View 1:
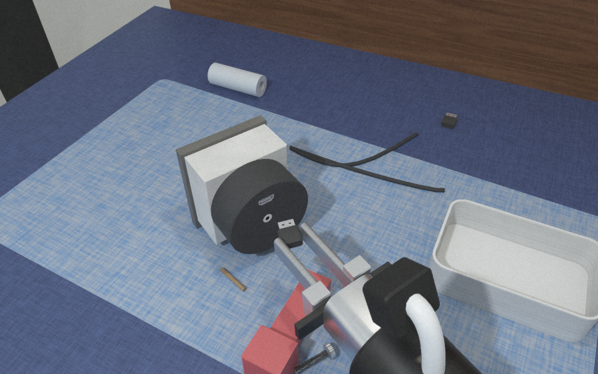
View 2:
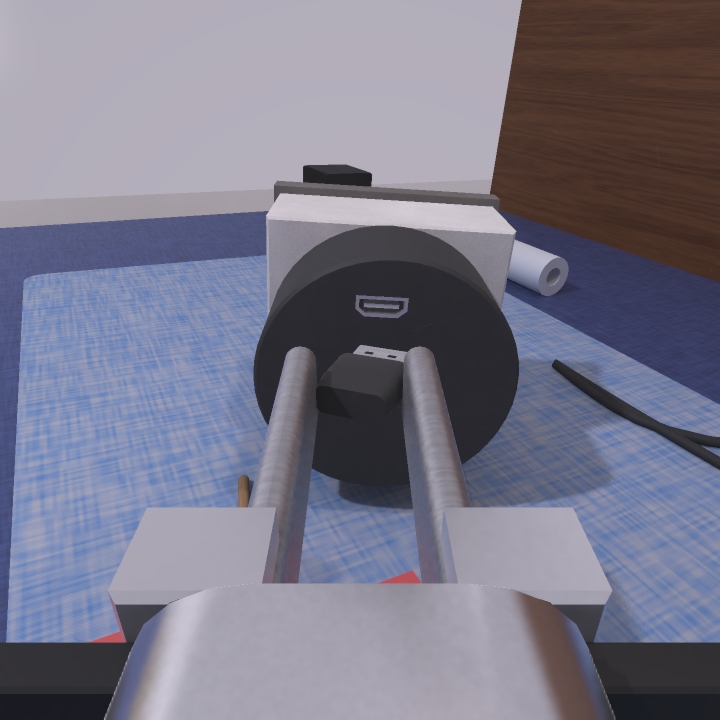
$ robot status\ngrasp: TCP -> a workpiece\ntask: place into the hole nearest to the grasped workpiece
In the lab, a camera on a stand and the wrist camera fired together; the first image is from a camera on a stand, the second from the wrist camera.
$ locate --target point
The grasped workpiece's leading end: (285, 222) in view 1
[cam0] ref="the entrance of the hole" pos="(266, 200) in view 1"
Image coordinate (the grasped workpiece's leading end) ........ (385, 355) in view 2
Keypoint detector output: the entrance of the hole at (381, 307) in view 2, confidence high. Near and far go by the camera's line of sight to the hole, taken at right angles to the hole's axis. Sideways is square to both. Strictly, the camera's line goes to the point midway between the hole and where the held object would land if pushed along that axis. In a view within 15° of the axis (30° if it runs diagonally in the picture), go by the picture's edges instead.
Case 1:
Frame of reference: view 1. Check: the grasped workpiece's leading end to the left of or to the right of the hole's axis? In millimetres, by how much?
Left, 0.5 mm

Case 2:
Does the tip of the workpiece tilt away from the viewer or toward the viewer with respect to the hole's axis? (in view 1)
Away

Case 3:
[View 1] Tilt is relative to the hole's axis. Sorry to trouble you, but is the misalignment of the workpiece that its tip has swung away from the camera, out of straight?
Yes

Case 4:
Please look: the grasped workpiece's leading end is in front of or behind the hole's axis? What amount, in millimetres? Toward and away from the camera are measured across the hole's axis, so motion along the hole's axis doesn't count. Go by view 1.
Behind, 0.8 mm

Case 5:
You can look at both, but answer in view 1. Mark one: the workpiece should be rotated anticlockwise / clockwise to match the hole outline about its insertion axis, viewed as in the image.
clockwise

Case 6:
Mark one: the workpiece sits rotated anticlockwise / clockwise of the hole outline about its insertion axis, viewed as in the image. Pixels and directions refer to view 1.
anticlockwise

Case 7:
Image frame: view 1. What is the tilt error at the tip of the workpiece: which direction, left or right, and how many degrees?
Right, 17.9°

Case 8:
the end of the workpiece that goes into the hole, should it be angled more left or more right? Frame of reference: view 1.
left
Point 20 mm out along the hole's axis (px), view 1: (278, 213)
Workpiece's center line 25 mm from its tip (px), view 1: (292, 243)
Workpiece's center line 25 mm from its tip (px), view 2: (352, 400)
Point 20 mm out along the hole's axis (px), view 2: (384, 333)
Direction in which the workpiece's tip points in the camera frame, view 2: [0.34, -0.41, 0.84]
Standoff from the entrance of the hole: 32.0 mm
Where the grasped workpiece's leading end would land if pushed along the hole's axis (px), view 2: (381, 309)
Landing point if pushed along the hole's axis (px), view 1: (266, 201)

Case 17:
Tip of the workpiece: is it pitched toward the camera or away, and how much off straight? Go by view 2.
Away, 3.6°

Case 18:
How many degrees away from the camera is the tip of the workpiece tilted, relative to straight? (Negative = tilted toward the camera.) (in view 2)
3.6°

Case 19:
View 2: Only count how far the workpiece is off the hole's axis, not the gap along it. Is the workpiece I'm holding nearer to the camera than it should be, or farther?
It's farther than it should be.

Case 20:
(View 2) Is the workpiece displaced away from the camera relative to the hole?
Yes
